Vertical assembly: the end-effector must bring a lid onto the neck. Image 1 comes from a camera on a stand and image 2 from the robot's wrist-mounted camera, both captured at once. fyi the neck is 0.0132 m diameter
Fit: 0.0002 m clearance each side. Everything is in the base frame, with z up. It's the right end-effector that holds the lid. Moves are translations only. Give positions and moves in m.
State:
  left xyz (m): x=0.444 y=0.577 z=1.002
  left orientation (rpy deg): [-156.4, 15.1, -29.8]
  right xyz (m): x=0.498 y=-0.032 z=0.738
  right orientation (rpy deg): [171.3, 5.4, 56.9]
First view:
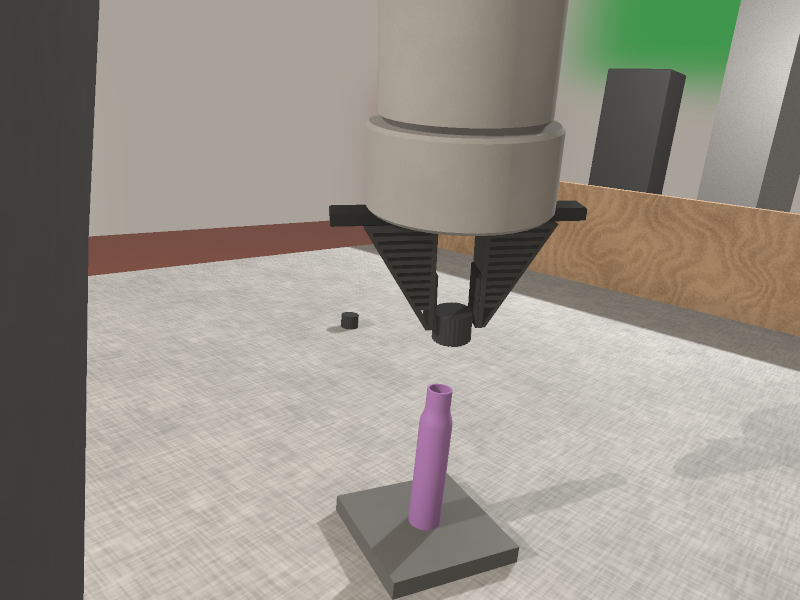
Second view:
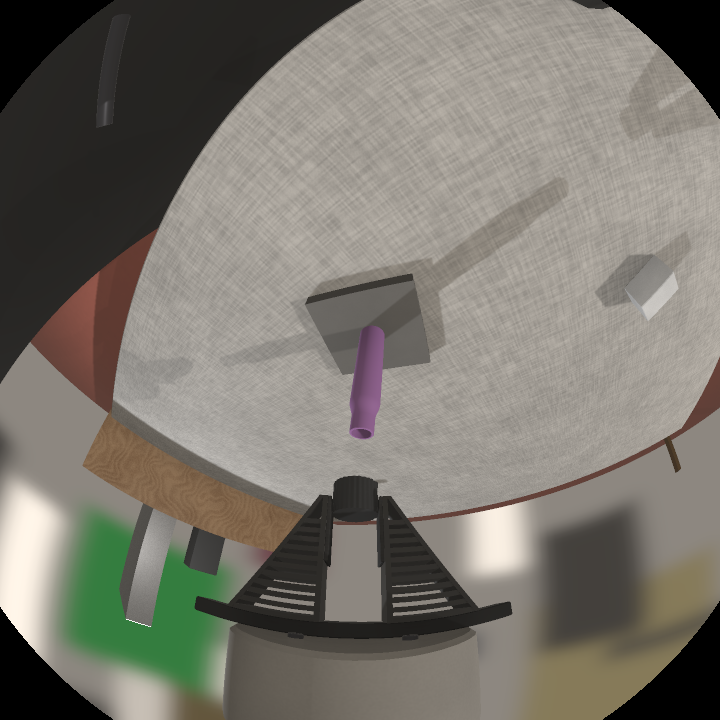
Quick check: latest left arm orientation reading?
[-156.4, 15.1, -29.8]
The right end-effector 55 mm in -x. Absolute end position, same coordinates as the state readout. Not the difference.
x=0.443 y=-0.032 z=0.738
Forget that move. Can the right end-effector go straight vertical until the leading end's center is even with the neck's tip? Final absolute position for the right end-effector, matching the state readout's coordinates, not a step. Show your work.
Now at x=0.498 y=-0.032 z=0.738
Move by x=0.000 y=0.000 z=-0.032
x: 0.498 + 0.000 = 0.498
y: -0.032 + 0.000 = -0.032
z: 0.738 - 0.032 = 0.706
Answer: x=0.498 y=-0.032 z=0.706
